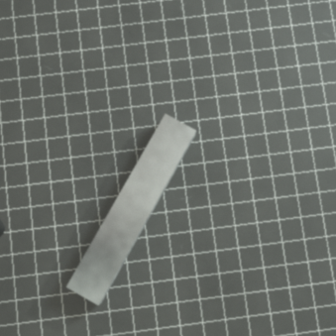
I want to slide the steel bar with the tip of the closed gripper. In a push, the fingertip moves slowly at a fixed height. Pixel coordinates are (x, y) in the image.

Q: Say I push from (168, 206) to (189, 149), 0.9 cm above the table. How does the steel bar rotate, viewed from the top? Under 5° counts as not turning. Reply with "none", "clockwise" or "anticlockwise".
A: none
